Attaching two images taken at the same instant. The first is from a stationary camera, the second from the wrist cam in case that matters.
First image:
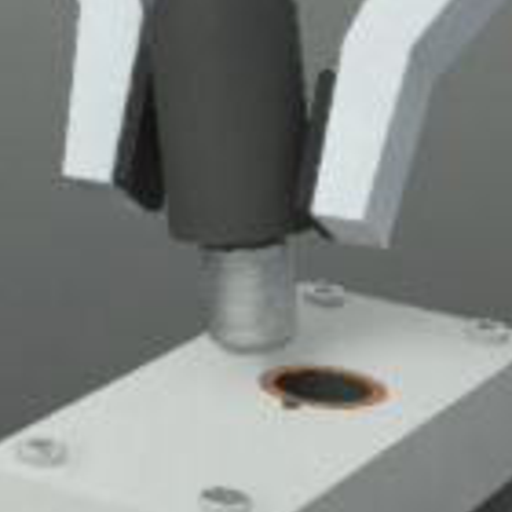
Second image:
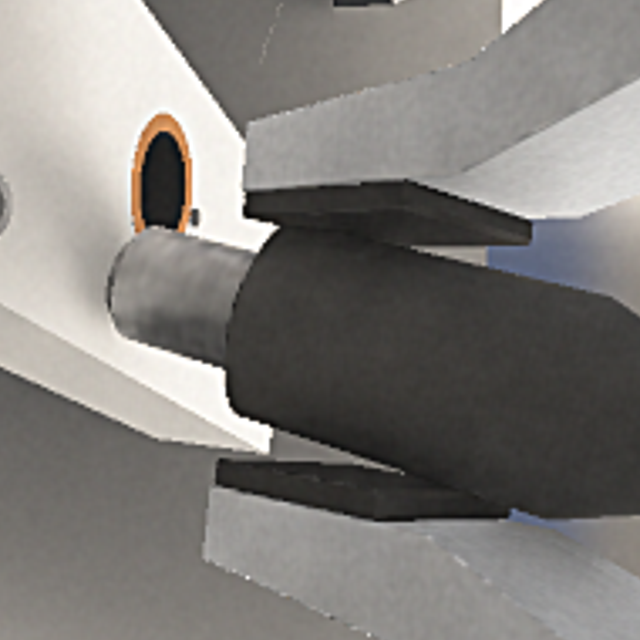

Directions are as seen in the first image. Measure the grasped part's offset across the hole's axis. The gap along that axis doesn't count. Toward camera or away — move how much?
9 mm toward the camera.

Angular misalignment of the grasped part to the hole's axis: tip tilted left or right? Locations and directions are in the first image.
Right

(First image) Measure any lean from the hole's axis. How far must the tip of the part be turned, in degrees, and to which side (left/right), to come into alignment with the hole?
10 degrees, left

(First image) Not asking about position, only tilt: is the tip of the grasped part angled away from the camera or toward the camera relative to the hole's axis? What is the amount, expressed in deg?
Toward, 4°

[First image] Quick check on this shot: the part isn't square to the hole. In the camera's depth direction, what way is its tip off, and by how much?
Toward the camera, 4°

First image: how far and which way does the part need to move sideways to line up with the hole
8 mm right

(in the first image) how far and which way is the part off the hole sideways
8 mm left

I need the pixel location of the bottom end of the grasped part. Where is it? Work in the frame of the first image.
[255, 346]

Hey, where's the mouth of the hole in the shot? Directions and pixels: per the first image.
[322, 386]

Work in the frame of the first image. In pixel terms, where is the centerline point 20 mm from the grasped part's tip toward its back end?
[238, 176]

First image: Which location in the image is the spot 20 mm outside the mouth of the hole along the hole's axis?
[337, 214]

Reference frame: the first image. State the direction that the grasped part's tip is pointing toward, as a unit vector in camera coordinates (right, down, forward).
[0.12, 0.99, 0.12]

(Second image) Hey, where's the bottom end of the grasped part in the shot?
[128, 278]

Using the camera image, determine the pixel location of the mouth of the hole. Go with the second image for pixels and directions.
[163, 187]

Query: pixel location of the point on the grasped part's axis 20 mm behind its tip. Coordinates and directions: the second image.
[338, 338]

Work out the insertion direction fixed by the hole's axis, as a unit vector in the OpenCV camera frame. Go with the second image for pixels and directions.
[-0.91, -0.06, 0.41]

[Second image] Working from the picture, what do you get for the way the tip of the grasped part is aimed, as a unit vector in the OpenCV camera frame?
[-0.86, -0.24, 0.44]

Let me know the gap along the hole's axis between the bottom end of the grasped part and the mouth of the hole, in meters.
0.001 m

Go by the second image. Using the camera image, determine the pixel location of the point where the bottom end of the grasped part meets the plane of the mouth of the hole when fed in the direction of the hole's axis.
[120, 278]

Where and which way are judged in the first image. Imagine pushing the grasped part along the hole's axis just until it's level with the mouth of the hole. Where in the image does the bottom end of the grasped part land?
[254, 353]
